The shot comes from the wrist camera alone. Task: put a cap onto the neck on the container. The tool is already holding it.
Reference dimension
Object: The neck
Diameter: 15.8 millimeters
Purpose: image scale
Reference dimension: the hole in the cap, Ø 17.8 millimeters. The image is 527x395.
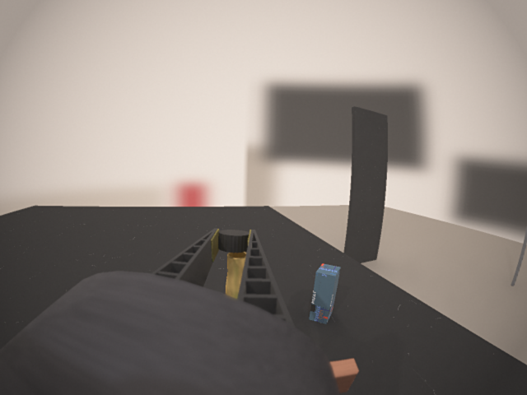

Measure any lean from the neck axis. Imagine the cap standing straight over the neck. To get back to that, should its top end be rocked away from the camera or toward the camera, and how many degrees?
Toward the camera, 6 degrees.

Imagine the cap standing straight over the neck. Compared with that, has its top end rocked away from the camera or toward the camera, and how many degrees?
Away from the camera, 6 degrees.

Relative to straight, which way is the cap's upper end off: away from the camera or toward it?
Its upper end is off away from the camera.

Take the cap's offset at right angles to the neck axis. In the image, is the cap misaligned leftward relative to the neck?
Yes
